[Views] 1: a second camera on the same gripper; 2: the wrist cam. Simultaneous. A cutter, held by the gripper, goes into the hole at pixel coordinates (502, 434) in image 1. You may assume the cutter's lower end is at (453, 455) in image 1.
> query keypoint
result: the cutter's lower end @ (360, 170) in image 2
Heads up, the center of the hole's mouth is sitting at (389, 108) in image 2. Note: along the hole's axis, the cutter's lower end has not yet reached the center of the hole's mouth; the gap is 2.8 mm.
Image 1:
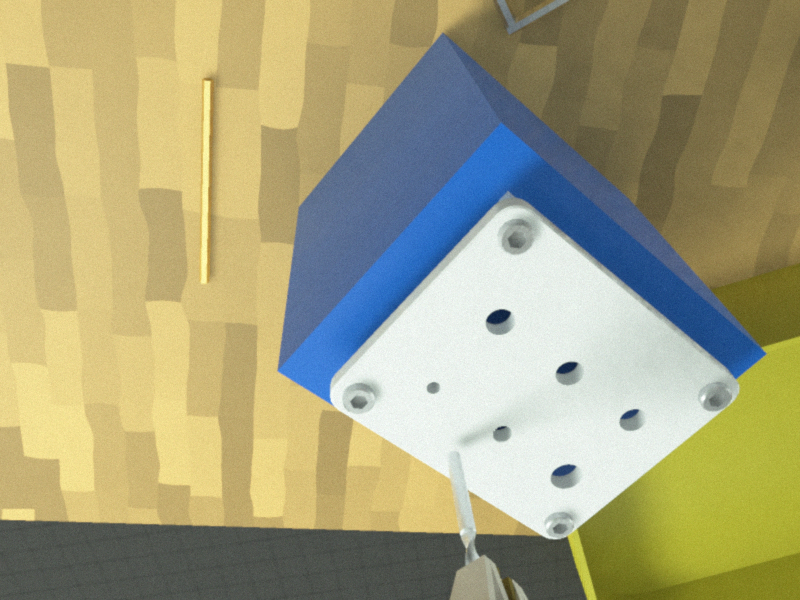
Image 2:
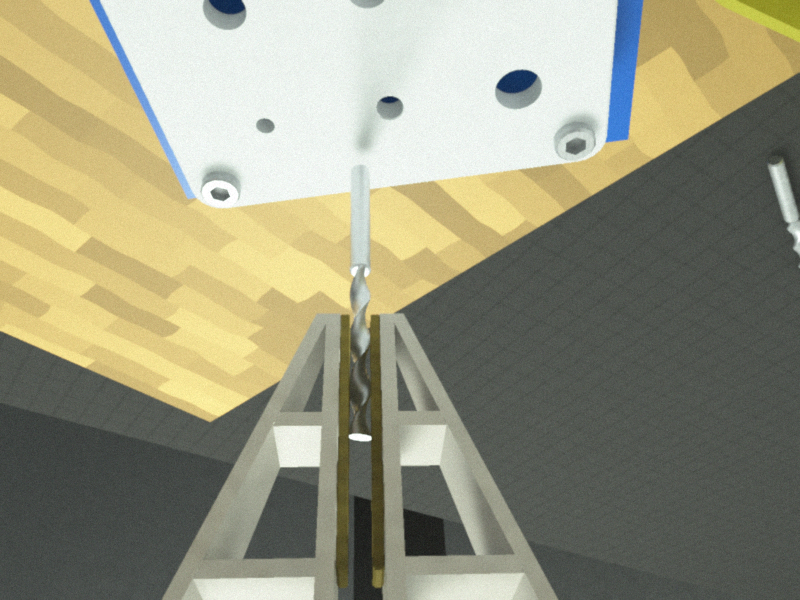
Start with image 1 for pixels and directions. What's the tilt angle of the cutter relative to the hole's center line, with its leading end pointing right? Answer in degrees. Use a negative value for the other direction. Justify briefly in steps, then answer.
Leading end at (453, 455)
20 mm back along its center line: (466, 525)
If it were straight, that would be at (466, 525)
The difference has a component of 0.1 px right
At about 5.22 px/mm, that's 0.1 / 5.22 = 0.0 mm
Its tail end leans asin(0.0 / 20) = 0° that way
=> 0
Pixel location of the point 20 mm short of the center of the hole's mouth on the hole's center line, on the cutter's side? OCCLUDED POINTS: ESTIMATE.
(521, 500)
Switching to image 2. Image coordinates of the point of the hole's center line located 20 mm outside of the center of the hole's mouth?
(393, 195)
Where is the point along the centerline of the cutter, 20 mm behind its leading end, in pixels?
(360, 260)
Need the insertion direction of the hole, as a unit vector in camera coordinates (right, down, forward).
[-0.03, -0.77, 0.63]
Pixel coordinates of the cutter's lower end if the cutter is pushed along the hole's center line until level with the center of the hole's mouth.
(360, 159)
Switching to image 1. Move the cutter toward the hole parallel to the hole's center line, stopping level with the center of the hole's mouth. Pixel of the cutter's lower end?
(451, 447)
